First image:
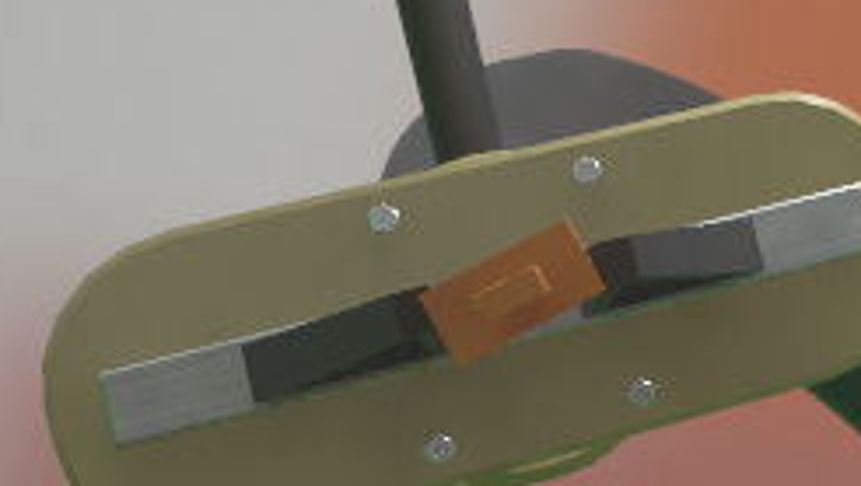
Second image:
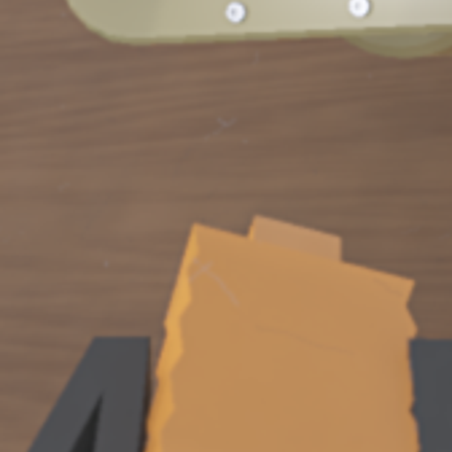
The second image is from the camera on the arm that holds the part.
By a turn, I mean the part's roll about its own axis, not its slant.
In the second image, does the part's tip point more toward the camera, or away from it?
away
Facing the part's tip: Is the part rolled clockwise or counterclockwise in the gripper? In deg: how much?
14.8° counterclockwise
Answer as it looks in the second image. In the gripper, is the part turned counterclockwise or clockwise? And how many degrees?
14.8° clockwise
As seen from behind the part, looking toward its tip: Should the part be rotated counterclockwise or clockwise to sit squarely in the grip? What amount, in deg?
14.8° counterclockwise
